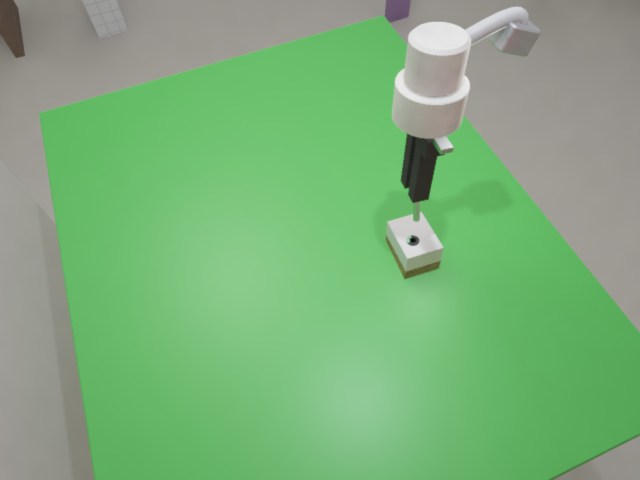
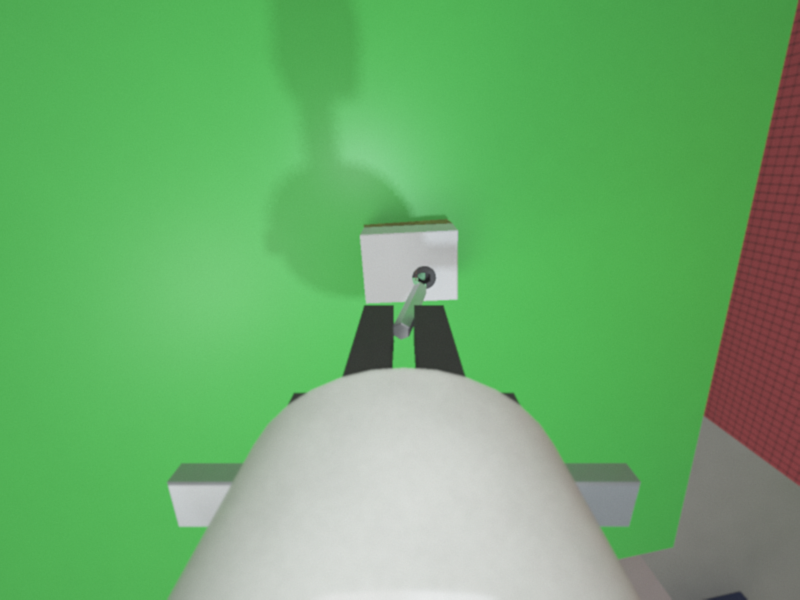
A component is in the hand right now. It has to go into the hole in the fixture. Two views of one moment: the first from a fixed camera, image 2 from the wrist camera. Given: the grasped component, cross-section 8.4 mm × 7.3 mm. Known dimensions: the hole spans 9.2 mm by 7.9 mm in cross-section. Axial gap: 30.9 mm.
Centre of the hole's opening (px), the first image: (412, 240)
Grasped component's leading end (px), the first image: (416, 220)
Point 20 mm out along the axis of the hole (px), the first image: (414, 229)
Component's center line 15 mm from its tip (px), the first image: (416, 209)
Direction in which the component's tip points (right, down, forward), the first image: [0.13, 0.76, 0.64]
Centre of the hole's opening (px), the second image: (424, 278)
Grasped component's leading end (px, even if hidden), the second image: (420, 289)
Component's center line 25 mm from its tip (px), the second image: (412, 306)
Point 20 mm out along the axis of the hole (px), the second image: (426, 288)
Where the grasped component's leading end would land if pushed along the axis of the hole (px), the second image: (418, 273)
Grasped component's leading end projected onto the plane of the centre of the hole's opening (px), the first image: (414, 237)
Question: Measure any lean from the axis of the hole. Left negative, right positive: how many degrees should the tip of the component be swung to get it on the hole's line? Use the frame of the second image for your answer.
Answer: -11.4°
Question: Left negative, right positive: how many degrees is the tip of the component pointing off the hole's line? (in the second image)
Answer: 11.4°
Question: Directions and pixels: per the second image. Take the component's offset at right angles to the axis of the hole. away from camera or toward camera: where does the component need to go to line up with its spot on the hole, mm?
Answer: away from camera, 4.1 mm
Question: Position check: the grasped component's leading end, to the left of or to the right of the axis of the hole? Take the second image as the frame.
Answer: Left
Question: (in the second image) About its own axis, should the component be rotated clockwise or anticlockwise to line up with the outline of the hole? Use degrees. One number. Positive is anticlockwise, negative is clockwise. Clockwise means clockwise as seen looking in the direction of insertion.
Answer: 2.6
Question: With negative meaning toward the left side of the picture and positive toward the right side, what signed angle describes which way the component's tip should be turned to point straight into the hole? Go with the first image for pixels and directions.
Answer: -5.8°
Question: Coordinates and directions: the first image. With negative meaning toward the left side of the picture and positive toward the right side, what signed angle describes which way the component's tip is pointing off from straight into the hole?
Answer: +5.8°
